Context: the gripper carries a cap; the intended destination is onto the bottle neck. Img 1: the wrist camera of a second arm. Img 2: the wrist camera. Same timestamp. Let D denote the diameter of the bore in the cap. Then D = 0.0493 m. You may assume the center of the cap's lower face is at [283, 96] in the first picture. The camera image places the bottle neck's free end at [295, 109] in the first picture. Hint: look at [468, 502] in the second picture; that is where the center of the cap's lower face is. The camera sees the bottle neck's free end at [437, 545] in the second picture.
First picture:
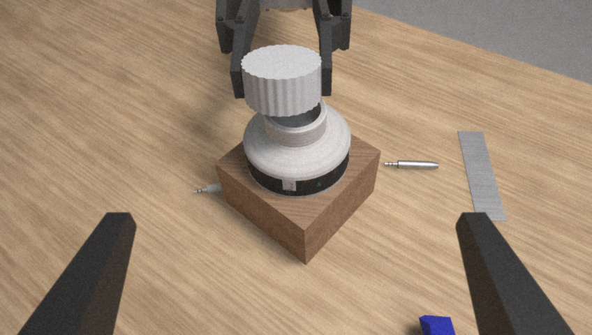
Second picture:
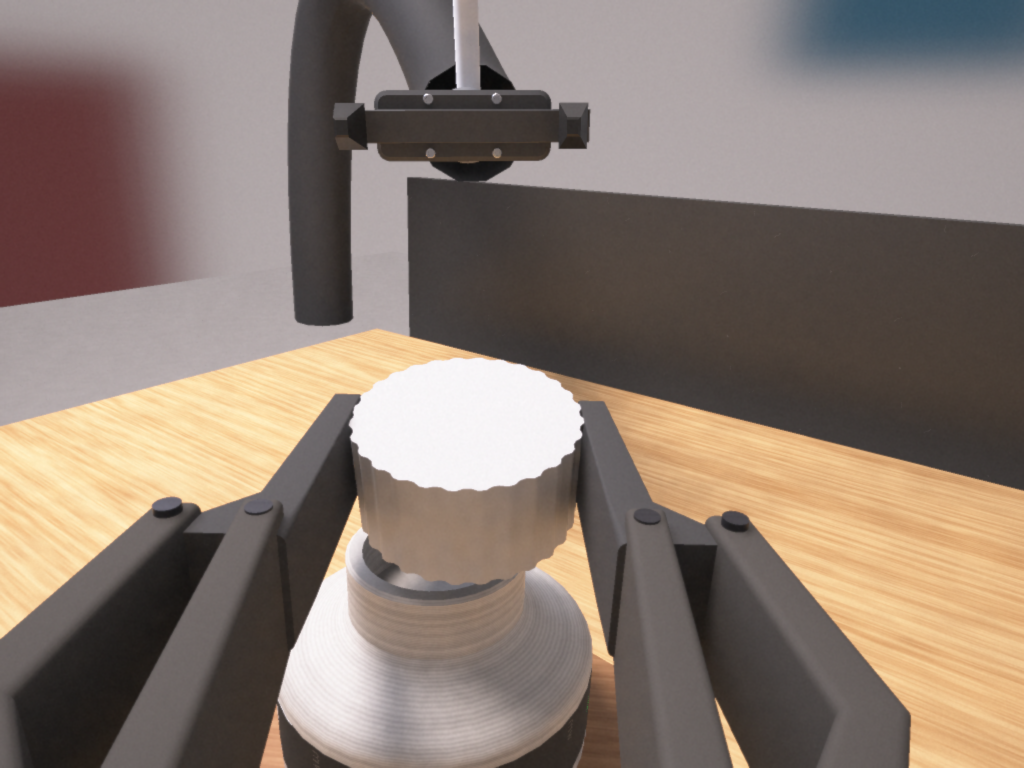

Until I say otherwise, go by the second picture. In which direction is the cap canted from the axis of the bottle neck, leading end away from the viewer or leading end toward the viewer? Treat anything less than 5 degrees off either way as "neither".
away
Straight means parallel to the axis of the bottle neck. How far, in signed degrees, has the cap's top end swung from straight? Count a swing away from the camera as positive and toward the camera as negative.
-12°
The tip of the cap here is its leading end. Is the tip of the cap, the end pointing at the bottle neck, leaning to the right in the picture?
Yes
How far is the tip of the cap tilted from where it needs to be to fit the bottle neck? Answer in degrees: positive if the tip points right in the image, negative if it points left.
+2°
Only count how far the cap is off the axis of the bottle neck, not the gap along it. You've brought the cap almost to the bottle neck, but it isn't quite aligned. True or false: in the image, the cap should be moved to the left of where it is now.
True
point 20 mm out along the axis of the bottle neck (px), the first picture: [294, 88]
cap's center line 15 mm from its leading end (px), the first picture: [282, 77]
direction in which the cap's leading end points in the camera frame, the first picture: [0.02, 0.77, 0.63]
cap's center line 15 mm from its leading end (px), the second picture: [468, 456]
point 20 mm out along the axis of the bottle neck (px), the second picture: [437, 478]
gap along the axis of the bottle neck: 12.9 mm
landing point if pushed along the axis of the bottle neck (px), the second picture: [468, 545]
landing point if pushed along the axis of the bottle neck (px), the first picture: [284, 109]
